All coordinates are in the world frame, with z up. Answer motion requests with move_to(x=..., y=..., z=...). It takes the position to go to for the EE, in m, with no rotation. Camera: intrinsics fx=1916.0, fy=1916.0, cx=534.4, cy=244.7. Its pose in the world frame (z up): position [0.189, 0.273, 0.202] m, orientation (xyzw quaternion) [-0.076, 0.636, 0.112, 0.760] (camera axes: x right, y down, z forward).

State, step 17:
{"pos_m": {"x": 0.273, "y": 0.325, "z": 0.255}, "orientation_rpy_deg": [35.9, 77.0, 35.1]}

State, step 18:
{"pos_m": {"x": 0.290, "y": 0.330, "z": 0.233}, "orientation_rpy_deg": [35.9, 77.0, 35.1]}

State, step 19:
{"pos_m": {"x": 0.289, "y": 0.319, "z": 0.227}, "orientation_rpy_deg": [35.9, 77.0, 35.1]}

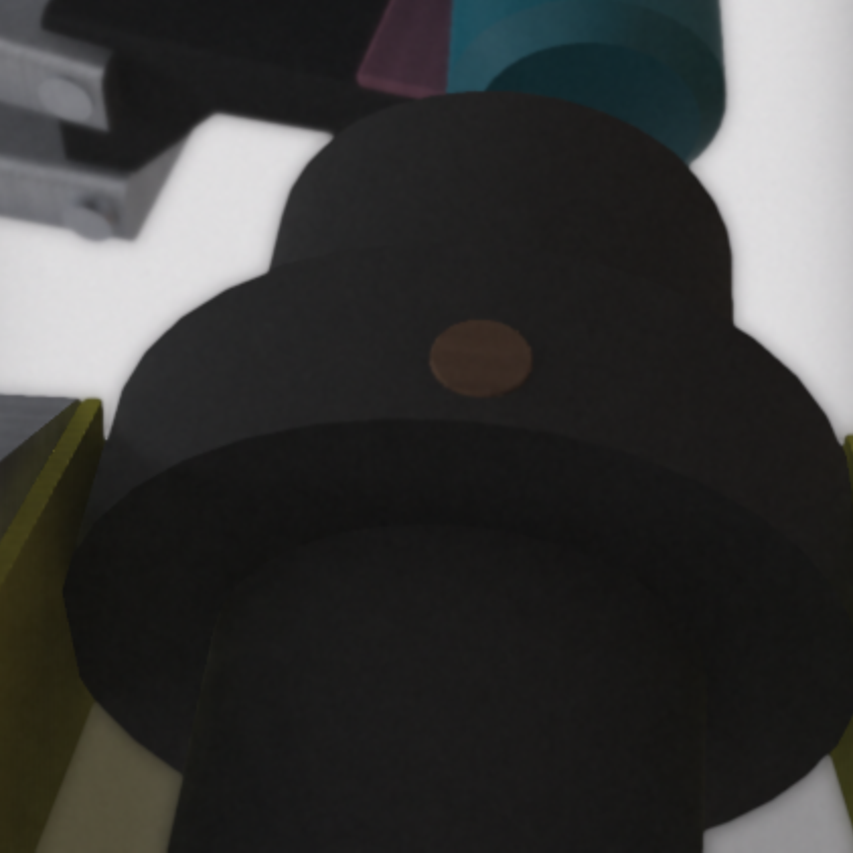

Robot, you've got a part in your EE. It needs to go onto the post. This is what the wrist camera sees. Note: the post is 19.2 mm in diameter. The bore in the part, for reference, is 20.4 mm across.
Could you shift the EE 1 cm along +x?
move_to(x=0.299, y=0.319, z=0.227)

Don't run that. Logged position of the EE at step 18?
{"x": 0.290, "y": 0.330, "z": 0.233}

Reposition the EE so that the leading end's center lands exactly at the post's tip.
move_to(x=0.298, y=0.312, z=0.222)
